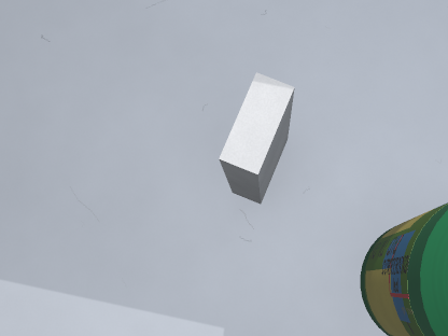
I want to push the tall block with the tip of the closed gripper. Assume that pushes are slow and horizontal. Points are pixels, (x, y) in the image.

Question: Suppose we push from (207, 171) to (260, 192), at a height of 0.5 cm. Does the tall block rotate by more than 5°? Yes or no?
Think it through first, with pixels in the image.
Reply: In the image, it goes mostly right.
The center of mass is at (258, 147). Projected to the push's height, it's at (260, 164).
The push's line passes below the center of mass.
Pushing right, below the center of mass, turns it counterclockwise.
Answer: Yes
